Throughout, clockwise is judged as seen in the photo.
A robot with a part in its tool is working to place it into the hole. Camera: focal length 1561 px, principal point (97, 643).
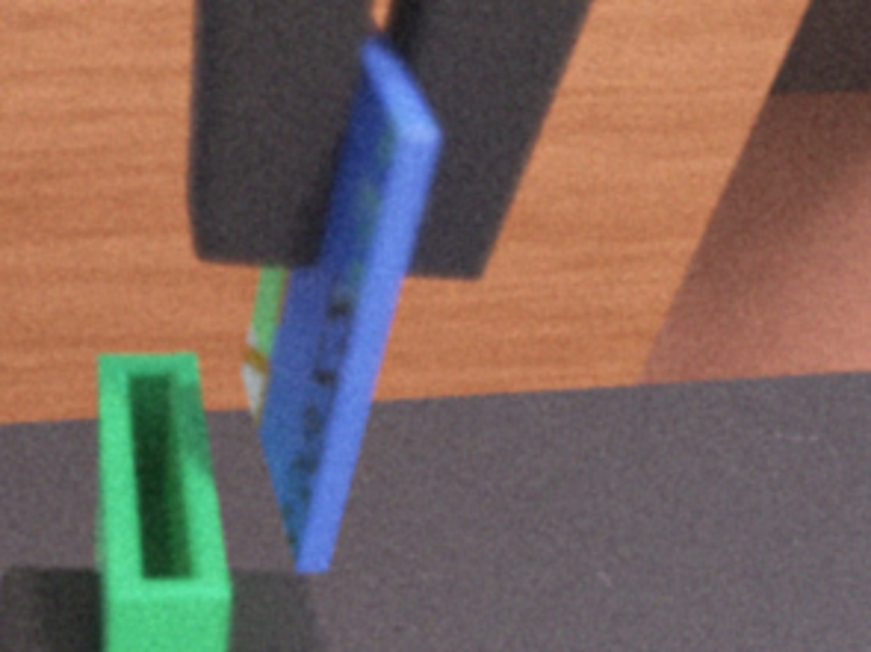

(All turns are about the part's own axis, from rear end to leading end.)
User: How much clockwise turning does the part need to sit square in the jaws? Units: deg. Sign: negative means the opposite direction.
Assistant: 4
